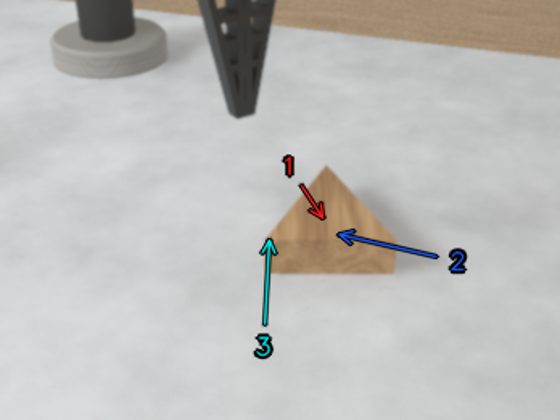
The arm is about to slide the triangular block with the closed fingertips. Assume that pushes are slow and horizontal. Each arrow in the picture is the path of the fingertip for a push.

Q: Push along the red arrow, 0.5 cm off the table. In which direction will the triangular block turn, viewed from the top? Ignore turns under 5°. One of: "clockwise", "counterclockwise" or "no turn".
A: clockwise
